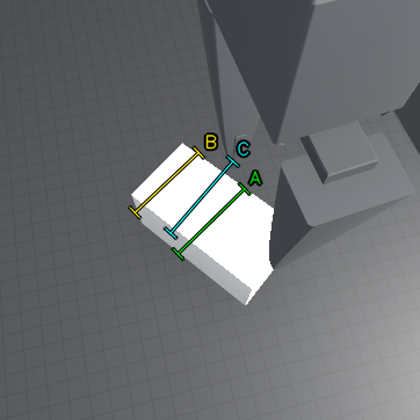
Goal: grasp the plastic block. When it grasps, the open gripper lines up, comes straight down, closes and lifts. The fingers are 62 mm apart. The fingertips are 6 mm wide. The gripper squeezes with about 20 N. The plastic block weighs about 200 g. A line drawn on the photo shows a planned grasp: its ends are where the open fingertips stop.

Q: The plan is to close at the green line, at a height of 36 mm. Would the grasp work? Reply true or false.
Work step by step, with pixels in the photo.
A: Open fingertips: (178, 253) and (244, 188)
Way in: clear.
The fingers overlap it by 13 mm from their tips.
Width at the pads: 48 mm
Once gripped, the pads press on it about 5° from head-on.
Weight: about 200 g
Center of mass: (214, 225), 3 mm horizontally from the middle of where it's gripped
The pads can hold that.
Answer: true
